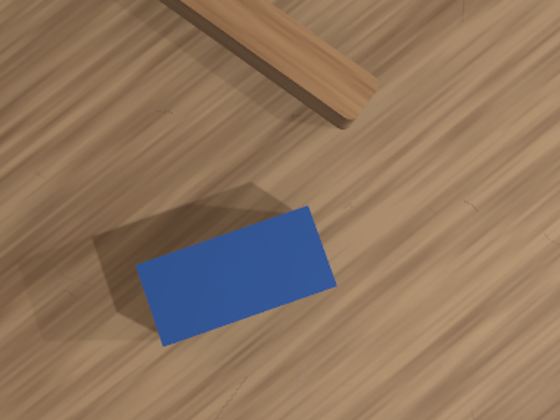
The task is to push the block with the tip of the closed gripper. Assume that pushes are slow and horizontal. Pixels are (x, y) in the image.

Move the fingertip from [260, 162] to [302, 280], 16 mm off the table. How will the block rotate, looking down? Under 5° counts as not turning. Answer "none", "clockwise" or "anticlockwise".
clockwise
